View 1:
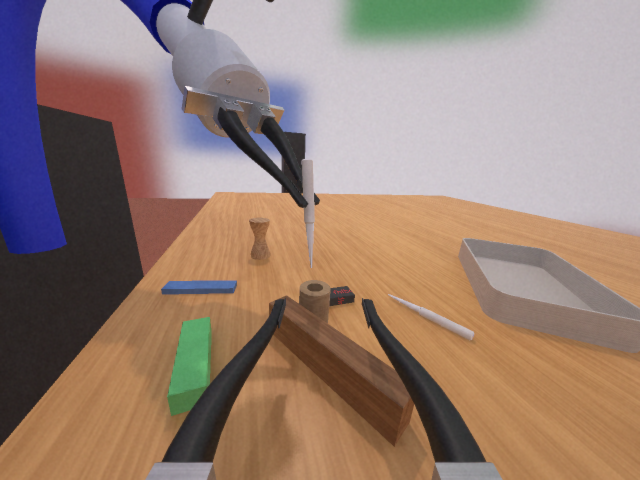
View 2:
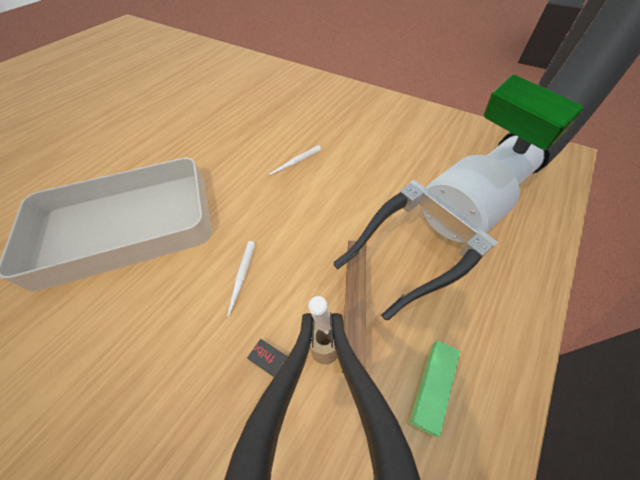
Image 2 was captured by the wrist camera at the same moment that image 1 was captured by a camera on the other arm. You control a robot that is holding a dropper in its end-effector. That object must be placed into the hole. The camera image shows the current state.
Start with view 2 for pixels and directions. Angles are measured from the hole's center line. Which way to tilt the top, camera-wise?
Away from the camera.
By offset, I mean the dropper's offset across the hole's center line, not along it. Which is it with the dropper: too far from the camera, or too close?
Too close to the camera, 3.3 mm.
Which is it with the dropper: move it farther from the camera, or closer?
Move it farther from the camera, 3.3 mm.
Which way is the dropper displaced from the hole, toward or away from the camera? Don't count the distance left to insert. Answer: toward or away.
toward
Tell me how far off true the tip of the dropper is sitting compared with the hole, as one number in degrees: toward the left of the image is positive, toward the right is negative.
-3°
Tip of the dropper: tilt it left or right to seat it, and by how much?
Left by 3°
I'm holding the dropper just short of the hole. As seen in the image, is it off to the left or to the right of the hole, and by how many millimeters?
To the right, 2.7 mm
